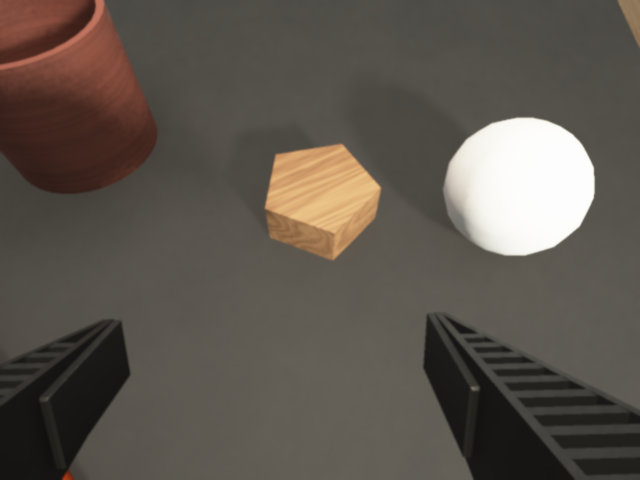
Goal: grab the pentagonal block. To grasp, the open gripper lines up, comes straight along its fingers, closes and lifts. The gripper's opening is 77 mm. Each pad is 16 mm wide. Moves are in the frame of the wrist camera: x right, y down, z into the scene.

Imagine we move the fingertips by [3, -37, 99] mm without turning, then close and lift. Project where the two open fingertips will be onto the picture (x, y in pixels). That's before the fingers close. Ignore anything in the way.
[227, 220] and [380, 217]

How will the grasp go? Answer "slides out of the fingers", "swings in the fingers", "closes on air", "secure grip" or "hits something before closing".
secure grip

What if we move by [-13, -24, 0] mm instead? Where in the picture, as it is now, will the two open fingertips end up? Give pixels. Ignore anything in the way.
[75, 252] and [373, 246]

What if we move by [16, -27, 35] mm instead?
[221, 242] and [444, 238]

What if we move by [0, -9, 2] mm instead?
[131, 311] and [422, 305]

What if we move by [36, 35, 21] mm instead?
[275, 443] and [522, 436]
